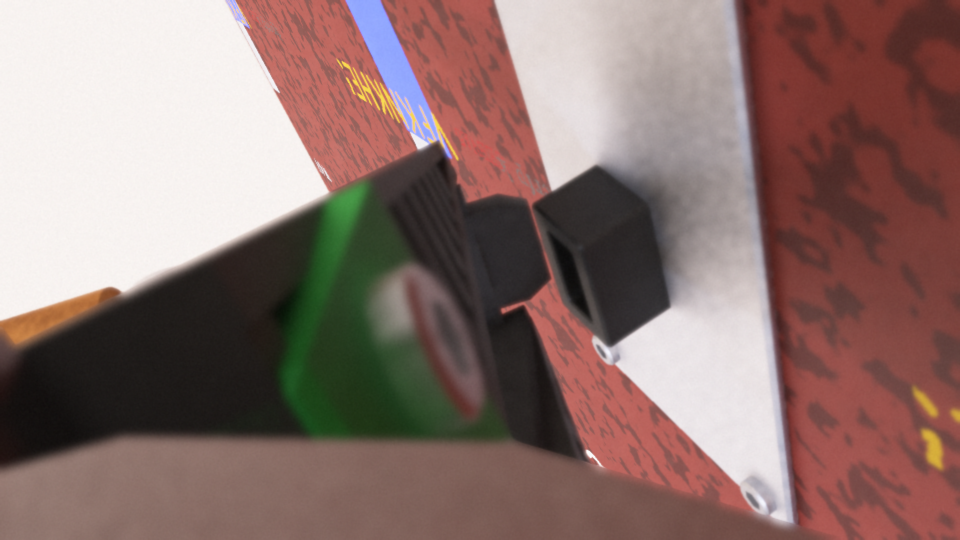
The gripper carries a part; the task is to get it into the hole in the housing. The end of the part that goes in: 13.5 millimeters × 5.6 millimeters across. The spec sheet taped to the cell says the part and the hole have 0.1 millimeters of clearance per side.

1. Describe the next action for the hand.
Swing the part's back end 15° toward the bottom of the picture and 14° to the near side, pivoting on its tip. Turn it 23° clockwise, as seen from its back end. Move the part 6.5 mm toward the bottom of the picture and 3.2 mm to the far side. Then slide it straight in.

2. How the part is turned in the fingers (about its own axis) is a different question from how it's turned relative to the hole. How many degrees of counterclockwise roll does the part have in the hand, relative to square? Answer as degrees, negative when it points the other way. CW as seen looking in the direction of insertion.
1

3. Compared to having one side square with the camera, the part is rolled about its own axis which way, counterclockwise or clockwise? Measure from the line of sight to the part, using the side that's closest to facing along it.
clockwise

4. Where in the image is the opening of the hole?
(570, 278)

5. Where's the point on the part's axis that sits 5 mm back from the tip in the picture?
(501, 250)

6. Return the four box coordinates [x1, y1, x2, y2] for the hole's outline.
[546, 229, 593, 324]

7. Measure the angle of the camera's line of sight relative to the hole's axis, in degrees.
74

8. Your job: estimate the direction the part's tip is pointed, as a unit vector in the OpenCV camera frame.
[0.95, -0.30, -0.05]

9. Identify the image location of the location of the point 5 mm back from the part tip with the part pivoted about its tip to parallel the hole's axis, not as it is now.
(506, 258)

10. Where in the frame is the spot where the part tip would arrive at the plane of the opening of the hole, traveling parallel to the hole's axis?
(548, 232)
